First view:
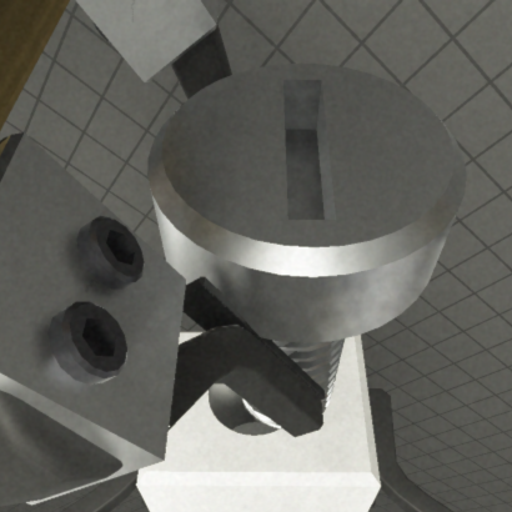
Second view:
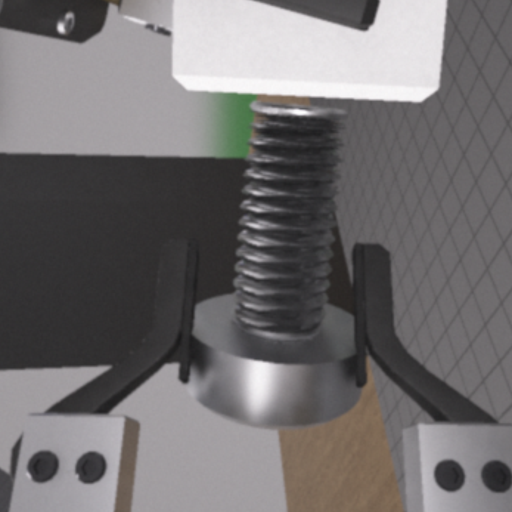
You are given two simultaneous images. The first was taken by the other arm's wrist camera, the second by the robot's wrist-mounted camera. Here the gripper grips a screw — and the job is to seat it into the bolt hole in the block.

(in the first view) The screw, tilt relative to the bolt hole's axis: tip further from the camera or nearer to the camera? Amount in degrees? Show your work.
Tip at [285, 389]
50 mm back along its center line: [301, 203]
If it were straight, that would be at [302, 191]
The difference has a component of 11.2 px nearer to the camera
At about 4.81 px/mm, that's 11.2 / 4.81 = 2.3 mm
Its rear end leans asin(2.3 / 50) = 3° that way, so its tip points further from the camera
=> further, 3°
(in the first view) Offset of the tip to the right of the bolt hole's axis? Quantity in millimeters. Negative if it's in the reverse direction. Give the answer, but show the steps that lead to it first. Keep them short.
Tip at [285, 389], bolt hole at [254, 394]
Gap along the axis ≈ 2.6 mm
Pushed straight in, it lands at [285, 395]
Its miss has a component of 30.6 px to the right
Scale that way ≈ 4.58 px/mm
Offset = 30.6 / 4.58 = 6.7 mm
=> 6.7
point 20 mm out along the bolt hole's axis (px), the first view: [254, 337]
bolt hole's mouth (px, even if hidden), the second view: [303, 93]
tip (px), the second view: [299, 106]
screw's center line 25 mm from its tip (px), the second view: [286, 230]
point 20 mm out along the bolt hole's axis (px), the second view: [297, 199]
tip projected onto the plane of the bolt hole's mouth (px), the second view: [300, 92]
